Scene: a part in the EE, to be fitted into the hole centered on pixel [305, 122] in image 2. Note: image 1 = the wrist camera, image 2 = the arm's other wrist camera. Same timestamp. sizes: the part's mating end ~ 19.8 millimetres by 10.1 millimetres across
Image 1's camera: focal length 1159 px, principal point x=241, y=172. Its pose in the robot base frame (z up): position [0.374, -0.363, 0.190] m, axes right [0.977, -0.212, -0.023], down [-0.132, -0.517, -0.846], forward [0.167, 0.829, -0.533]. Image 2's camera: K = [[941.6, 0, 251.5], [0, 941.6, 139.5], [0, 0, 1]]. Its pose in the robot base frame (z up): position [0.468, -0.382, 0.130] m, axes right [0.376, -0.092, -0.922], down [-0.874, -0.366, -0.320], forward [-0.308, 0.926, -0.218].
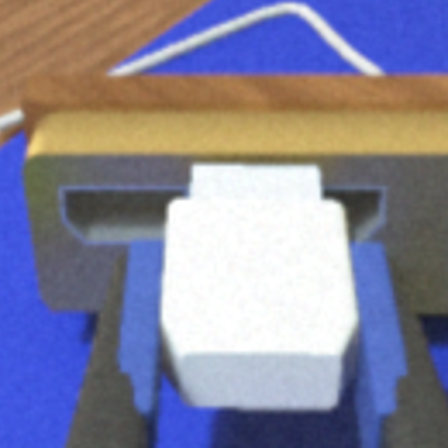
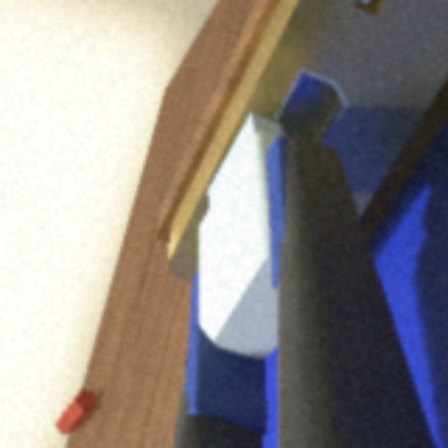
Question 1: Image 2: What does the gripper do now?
Tilt the part's rear end 3° left, pivoting on its tip. Twist it 3° counterclockwise, as seen from its rear end. Move the part 10.6 mm right and 6.9 mm toward the camera. Then guide it straight in.
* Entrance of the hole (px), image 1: x=319, y=216
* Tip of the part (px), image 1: x=254, y=191
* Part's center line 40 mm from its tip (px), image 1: x=259, y=365
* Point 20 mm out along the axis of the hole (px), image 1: x=322, y=290
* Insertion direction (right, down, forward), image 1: [0.04, -0.53, 0.84]
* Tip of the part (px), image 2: x=252, y=160
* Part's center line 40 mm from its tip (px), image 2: x=265, y=298
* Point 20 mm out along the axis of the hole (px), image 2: x=309, y=184
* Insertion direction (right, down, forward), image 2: [0.00, -0.57, 0.82]
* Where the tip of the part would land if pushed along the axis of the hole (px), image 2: x=252, y=152
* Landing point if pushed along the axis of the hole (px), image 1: x=254, y=182
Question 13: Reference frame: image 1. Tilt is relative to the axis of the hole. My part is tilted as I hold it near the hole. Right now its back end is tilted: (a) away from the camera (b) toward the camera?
a
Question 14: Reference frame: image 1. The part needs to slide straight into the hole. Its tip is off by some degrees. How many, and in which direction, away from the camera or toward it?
2 degrees, toward the camera.
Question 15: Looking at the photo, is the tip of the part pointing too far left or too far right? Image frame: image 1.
It's pointing too far left.
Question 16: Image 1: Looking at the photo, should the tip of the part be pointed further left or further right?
It should be pointed further right.
